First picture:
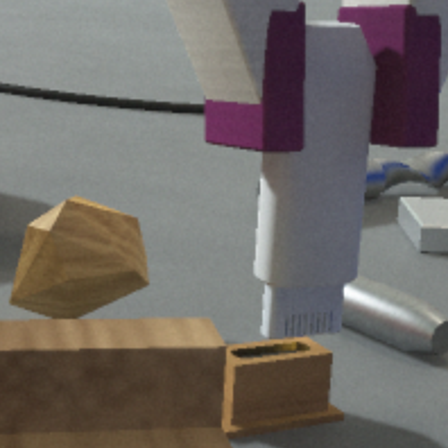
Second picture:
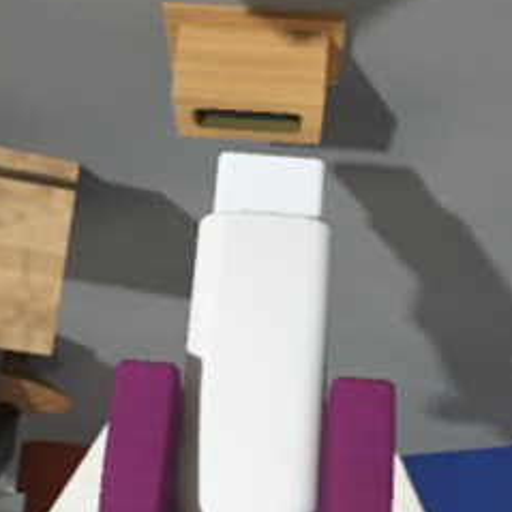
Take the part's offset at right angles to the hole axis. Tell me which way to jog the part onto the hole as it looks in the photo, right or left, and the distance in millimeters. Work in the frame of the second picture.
Left, 3.6 millimeters
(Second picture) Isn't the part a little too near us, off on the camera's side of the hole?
No
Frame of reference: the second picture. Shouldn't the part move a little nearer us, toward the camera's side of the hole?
Yes
